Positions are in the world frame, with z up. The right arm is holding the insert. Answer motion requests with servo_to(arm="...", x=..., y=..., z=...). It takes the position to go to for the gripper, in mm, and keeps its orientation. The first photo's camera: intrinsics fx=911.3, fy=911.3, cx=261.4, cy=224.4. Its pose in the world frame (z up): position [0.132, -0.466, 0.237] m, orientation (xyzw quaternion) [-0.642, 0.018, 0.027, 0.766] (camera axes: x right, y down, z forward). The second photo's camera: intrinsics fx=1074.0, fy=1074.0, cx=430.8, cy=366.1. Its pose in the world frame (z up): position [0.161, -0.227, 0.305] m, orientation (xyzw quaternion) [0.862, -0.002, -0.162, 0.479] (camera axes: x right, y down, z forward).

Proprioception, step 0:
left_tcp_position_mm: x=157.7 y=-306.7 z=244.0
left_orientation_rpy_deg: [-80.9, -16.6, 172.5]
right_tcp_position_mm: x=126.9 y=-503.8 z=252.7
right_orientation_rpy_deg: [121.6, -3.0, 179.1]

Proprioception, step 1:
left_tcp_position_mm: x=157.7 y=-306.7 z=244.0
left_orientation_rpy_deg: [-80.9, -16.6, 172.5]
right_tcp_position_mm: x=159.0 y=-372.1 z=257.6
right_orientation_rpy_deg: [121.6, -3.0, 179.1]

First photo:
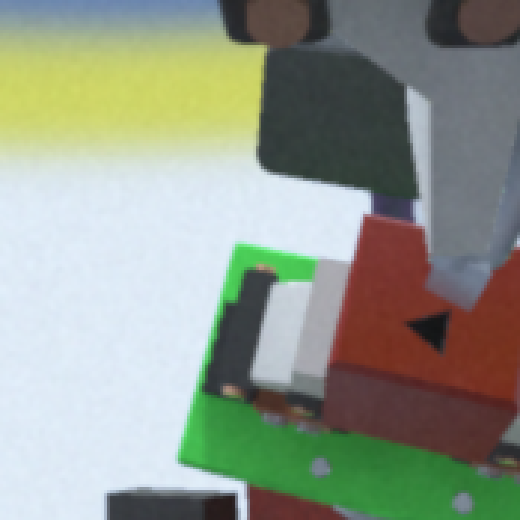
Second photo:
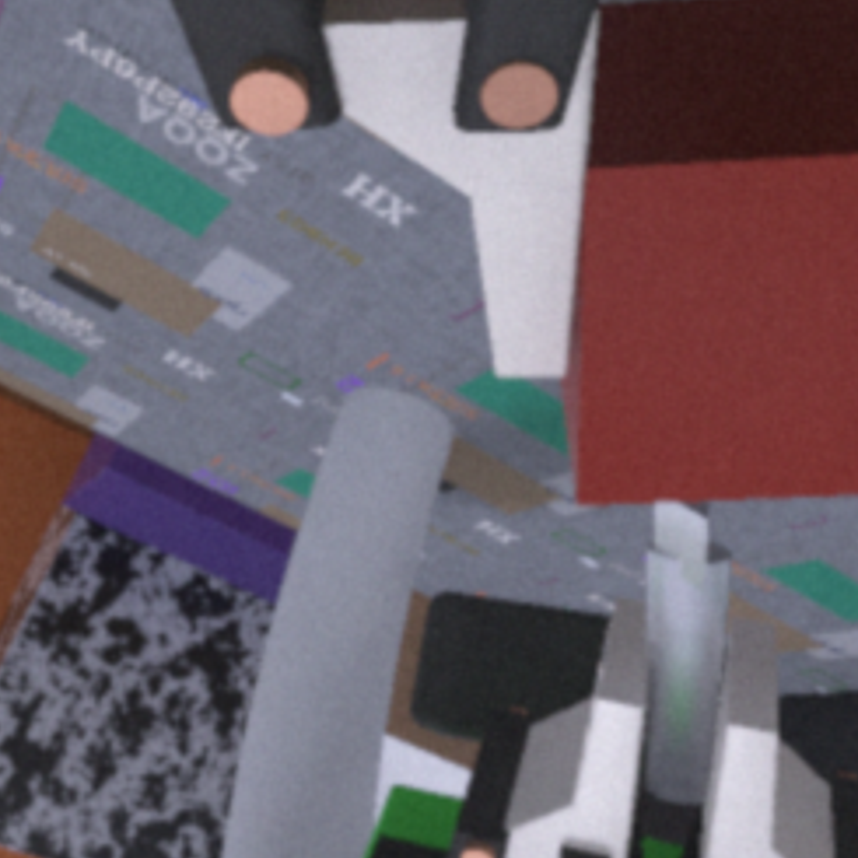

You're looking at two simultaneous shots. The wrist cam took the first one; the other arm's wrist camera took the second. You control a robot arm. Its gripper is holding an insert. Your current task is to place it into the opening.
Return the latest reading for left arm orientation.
[-80.9, -16.6, 172.5]

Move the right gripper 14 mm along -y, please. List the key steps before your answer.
Now at x=159.0 y=-372.1 z=257.6
Move by x=0.0 y=-14.0 z=0.0
x: 159.0 + 0.0 = 159.0
y: -372.1 - 14.0 = -386.1
z: 257.6 + 0.0 = 257.6
Answer: servo_to(arm="right", x=159.0, y=-386.1, z=257.6)

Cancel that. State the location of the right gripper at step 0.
x=126.9 y=-503.8 z=252.7

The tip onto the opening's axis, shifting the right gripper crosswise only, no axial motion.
servo_to(arm="right", x=159.2, y=-371.5, z=259.4)
